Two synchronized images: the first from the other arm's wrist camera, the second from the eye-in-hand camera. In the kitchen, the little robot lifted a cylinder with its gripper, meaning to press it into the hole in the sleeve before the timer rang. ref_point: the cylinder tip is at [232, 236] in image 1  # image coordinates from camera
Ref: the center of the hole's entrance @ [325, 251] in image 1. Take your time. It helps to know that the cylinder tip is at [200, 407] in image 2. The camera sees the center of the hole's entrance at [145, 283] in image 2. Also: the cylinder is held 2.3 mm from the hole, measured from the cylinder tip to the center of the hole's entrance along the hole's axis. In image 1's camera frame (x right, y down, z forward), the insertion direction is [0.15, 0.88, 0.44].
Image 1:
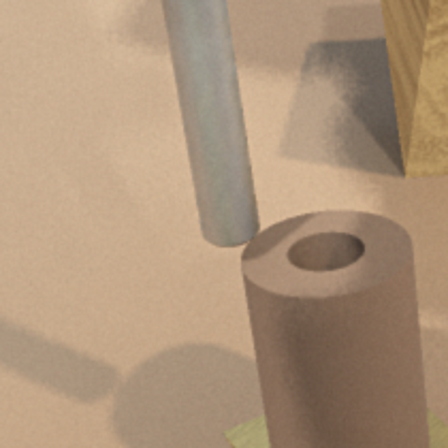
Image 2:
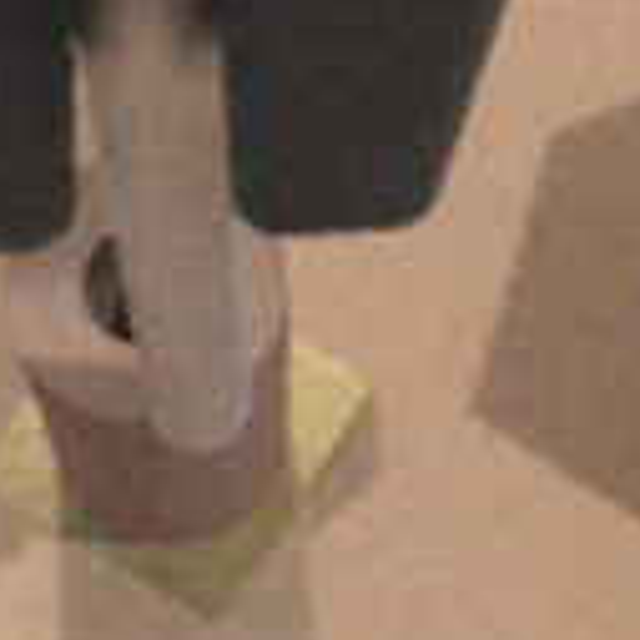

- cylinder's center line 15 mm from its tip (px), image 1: [212, 116]
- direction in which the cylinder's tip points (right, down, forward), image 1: [0.15, 0.88, 0.44]
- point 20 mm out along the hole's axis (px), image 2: [119, 134]
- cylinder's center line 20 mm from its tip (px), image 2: [182, 274]
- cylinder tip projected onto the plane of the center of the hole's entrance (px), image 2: [201, 420]
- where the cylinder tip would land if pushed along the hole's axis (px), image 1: [234, 254]

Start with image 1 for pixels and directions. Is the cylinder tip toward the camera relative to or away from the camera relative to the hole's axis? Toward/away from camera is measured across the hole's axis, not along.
away

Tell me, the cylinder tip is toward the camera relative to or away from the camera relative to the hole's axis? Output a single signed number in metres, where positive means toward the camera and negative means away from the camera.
-0.0022
